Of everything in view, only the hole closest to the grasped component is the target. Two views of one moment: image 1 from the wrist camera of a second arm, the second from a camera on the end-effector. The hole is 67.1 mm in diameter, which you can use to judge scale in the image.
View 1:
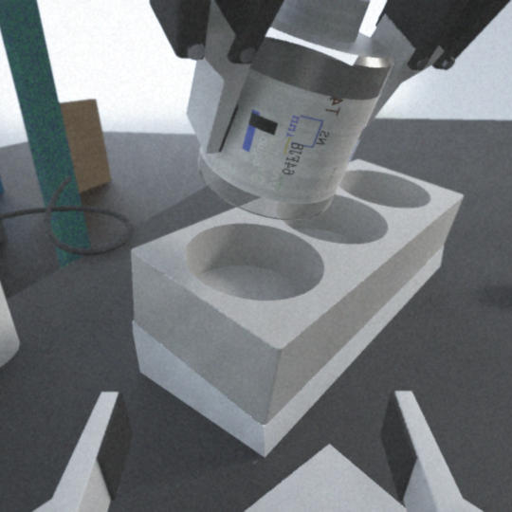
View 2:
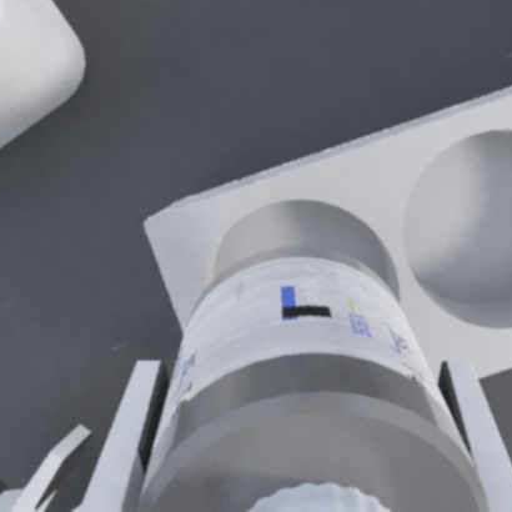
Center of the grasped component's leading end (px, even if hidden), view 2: (296,345)
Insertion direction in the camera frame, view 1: [-0.11, 0.84, 0.52]
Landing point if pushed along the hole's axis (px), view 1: (254,258)
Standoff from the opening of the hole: 39.3 mm
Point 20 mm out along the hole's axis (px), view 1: (260,219)
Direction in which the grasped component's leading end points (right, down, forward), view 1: [-0.26, 0.75, 0.62]
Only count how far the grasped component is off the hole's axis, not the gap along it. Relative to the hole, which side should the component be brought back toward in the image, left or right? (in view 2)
Right
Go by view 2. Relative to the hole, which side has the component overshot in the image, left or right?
Left
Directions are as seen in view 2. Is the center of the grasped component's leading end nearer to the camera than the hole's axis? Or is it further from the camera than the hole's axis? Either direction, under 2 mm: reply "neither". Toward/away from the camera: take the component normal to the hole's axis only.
neither
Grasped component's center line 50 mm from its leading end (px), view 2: (309,501)
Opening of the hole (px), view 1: (255,256)
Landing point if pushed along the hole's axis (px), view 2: (297,301)
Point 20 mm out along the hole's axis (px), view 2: (300,318)
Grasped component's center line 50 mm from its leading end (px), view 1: (303,60)
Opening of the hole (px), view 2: (300,298)
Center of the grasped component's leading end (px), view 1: (264,181)
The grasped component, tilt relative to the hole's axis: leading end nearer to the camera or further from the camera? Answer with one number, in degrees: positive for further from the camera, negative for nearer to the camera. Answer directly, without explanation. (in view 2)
-11
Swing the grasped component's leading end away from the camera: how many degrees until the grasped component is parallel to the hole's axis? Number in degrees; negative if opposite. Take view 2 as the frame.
11
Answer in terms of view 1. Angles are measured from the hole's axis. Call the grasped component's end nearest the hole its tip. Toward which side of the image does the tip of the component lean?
Left
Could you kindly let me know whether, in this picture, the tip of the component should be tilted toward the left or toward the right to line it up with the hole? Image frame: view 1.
The tip should be tilted toward the right.
